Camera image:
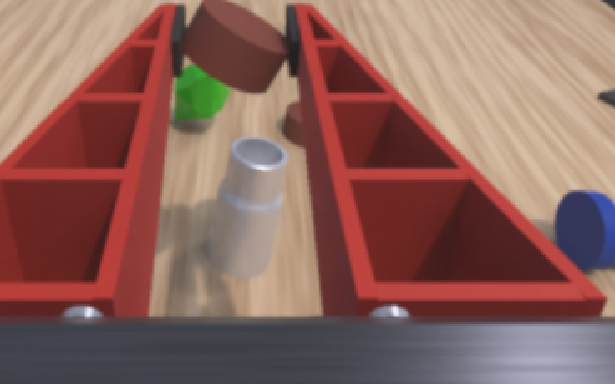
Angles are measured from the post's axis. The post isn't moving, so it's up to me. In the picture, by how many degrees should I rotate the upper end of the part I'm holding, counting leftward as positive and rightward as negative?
19°
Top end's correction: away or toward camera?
toward
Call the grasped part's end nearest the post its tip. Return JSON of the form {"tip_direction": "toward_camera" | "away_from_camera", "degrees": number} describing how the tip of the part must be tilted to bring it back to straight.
{"tip_direction": "away_from_camera", "degrees": 5}
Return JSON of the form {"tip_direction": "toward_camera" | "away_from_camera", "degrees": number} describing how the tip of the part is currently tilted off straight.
{"tip_direction": "toward_camera", "degrees": 5}
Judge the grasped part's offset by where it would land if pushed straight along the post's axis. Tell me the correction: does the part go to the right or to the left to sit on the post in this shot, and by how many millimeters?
To the right, 13.9 millimeters
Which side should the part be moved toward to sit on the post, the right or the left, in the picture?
right
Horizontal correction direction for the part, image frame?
right
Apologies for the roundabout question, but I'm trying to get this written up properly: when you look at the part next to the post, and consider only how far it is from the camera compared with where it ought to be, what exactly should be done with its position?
Move it farther from the camera
